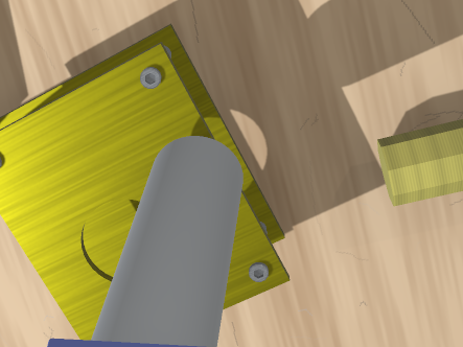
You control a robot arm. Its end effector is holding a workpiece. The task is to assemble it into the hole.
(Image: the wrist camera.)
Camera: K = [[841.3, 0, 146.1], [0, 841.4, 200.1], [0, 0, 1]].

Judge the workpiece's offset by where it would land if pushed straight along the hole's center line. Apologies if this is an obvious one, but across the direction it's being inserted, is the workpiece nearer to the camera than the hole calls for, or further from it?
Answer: nearer
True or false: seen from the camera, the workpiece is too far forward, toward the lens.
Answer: True
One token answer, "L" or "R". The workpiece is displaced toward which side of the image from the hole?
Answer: R
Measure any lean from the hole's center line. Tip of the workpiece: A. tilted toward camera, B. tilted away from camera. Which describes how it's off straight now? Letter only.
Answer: A
